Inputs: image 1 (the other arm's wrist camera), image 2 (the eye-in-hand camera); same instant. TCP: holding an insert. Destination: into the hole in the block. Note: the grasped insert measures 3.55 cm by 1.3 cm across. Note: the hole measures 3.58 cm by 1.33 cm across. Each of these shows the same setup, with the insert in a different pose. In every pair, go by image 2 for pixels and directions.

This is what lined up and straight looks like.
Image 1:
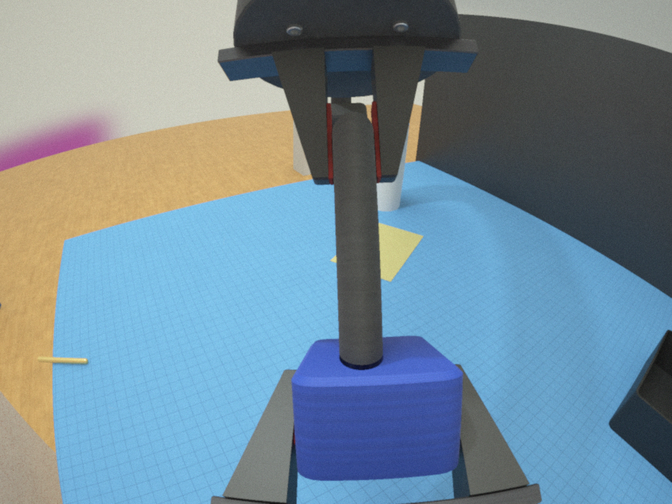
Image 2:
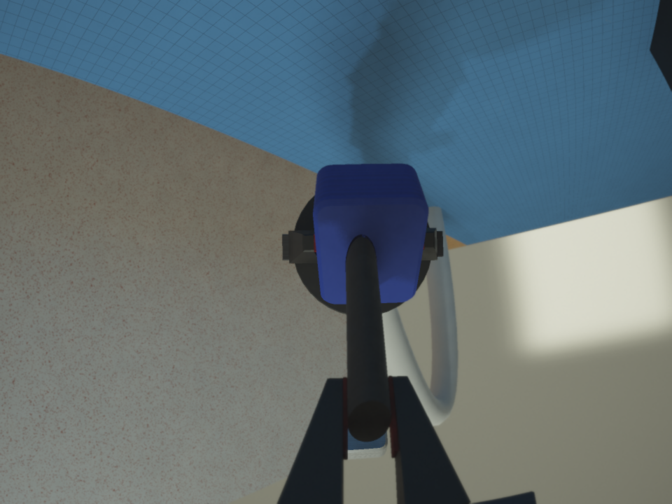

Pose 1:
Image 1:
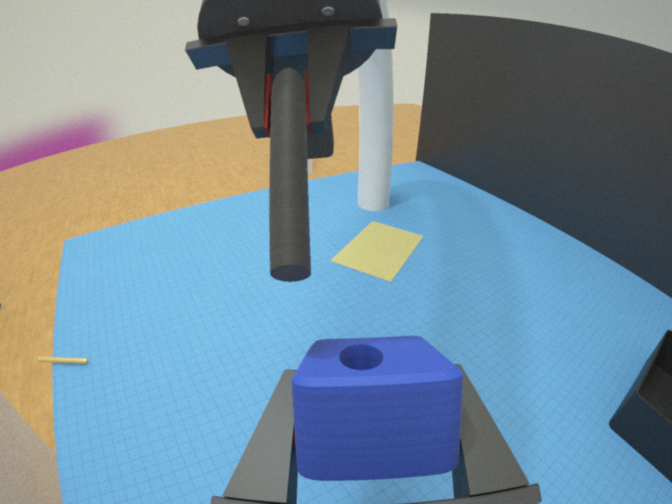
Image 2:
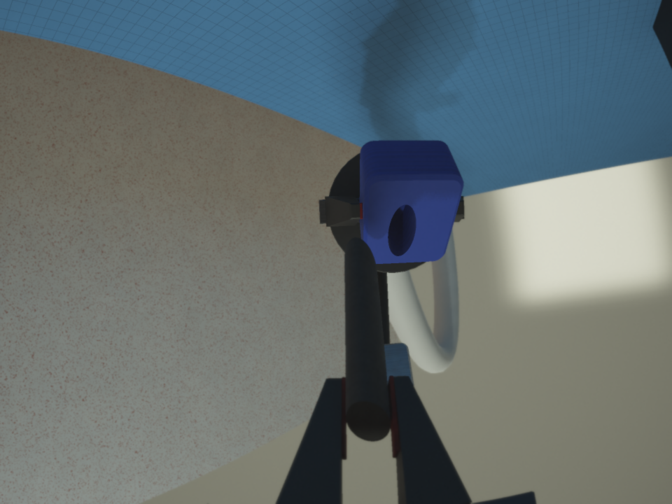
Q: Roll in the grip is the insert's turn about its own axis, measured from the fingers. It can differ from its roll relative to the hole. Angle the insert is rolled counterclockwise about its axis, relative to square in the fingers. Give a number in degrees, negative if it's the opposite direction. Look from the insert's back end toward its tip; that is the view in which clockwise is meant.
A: 8

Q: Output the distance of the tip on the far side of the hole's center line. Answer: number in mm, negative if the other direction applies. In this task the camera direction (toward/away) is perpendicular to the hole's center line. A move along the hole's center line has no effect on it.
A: -8.4
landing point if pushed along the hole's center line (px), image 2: (357, 226)
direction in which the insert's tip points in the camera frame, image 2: [0.01, -0.67, 0.74]
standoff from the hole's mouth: 25.2 mm

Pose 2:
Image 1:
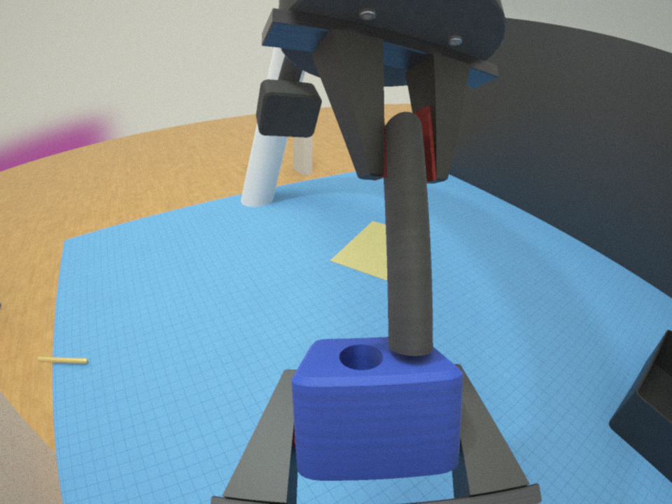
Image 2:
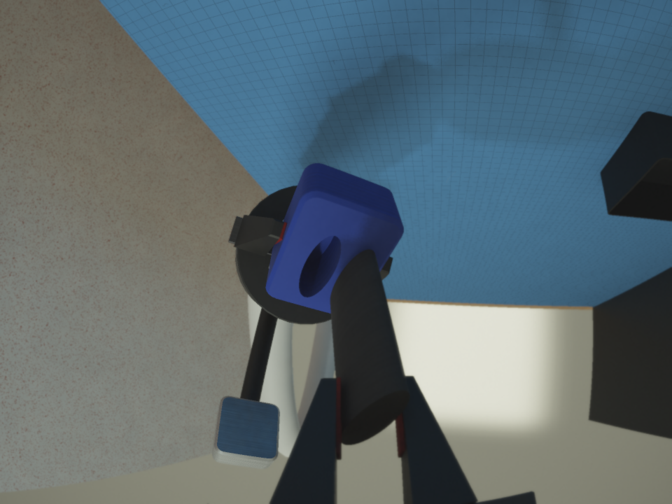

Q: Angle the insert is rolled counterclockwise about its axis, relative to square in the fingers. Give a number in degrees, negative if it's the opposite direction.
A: -27

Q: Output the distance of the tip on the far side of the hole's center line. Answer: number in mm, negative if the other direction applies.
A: 6.0
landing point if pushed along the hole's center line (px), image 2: (351, 278)
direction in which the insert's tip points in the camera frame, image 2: [-0.06, -0.57, 0.82]
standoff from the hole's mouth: 2.1 mm

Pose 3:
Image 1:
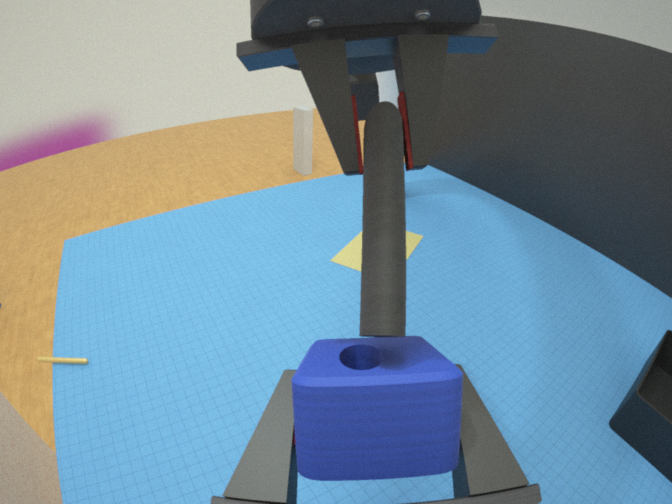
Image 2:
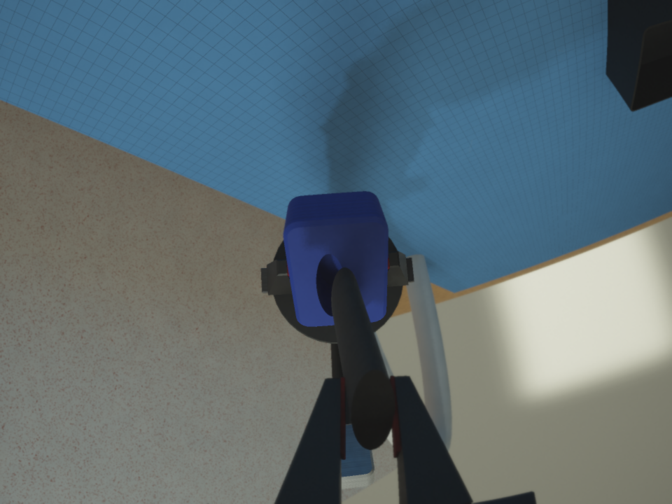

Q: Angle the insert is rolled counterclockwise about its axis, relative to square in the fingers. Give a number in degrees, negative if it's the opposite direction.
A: 1

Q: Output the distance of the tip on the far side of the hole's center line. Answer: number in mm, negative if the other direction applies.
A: 4.8
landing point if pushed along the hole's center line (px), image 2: (345, 294)
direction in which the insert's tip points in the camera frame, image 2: [-0.10, -0.37, 0.93]
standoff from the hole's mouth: 6.4 mm

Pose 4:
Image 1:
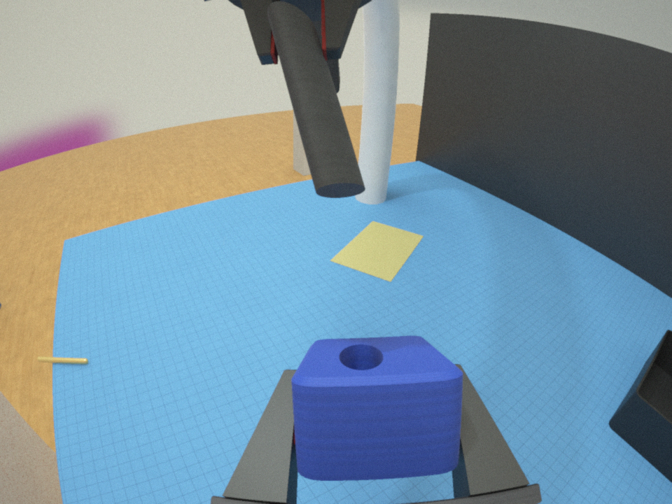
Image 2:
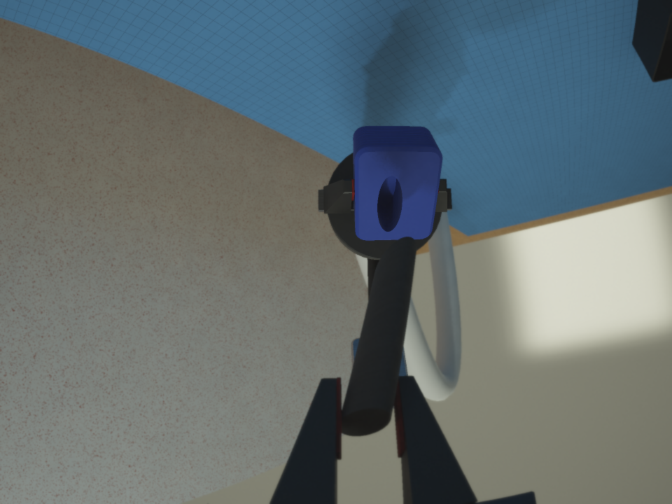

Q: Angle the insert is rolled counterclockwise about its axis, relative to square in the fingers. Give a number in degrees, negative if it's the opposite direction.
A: -16

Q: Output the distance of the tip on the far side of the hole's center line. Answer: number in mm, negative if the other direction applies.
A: -6.5
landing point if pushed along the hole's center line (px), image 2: (382, 196)
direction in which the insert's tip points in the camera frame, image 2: [0.24, -0.70, 0.67]
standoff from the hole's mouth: 51.4 mm

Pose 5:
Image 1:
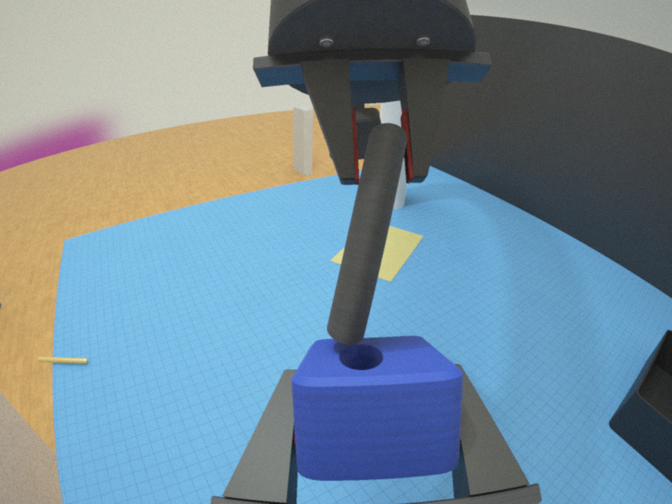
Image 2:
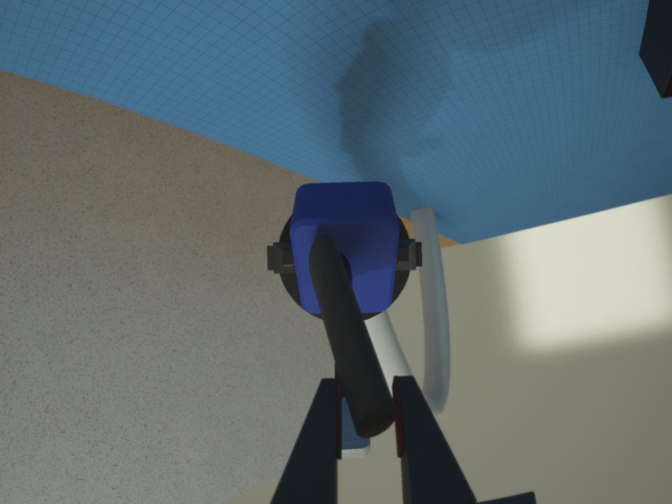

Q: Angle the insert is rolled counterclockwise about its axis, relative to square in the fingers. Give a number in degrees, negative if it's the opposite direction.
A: -1

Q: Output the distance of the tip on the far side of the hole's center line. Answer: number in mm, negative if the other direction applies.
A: -14.8
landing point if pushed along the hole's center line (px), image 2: (325, 256)
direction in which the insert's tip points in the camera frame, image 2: [-0.25, -0.70, 0.66]
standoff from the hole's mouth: 5.7 mm
